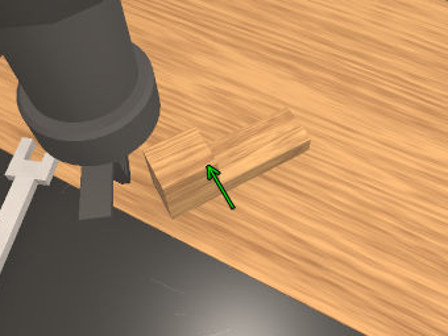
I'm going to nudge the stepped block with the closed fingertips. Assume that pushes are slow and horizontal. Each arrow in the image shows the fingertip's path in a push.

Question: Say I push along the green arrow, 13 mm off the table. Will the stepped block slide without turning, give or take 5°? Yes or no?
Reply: No
